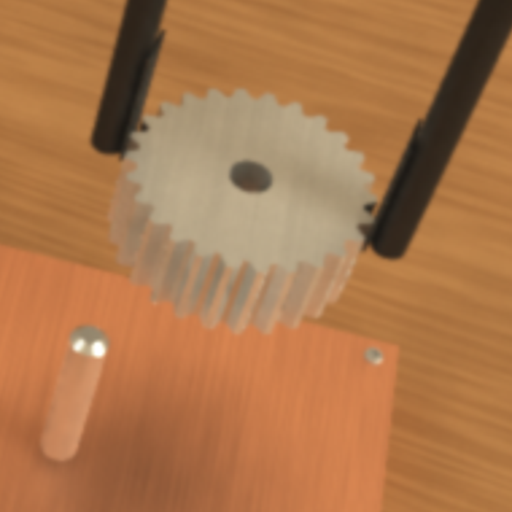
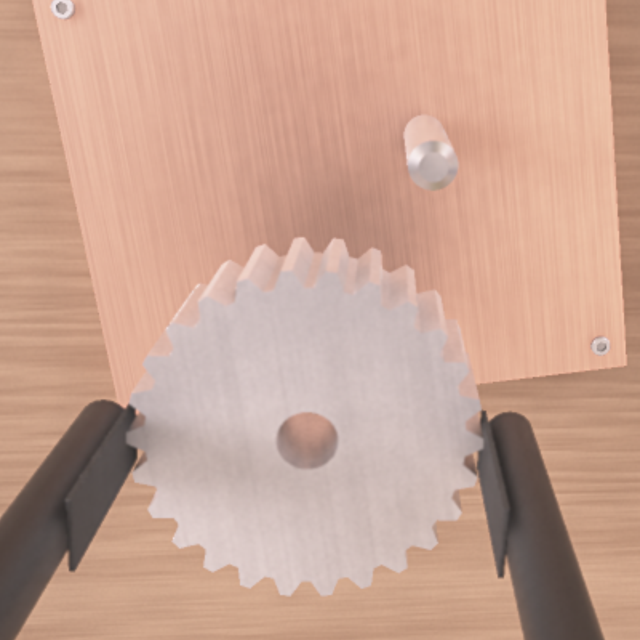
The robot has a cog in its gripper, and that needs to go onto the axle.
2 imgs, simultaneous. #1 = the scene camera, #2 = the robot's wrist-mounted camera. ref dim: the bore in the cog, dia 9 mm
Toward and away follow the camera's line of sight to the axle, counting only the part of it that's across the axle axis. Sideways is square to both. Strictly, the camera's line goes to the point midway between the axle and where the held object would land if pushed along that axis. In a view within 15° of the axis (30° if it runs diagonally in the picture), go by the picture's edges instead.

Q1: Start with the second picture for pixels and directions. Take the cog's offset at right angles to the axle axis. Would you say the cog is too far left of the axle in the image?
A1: Yes
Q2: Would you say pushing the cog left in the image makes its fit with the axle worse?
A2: Yes
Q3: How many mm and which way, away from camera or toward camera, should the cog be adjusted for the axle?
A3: 37.6 mm toward the camera.
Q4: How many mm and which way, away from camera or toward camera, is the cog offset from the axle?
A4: 37.6 mm away from the camera.
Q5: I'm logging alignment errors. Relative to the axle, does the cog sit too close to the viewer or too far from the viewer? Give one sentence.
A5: It sits too far from the viewer.
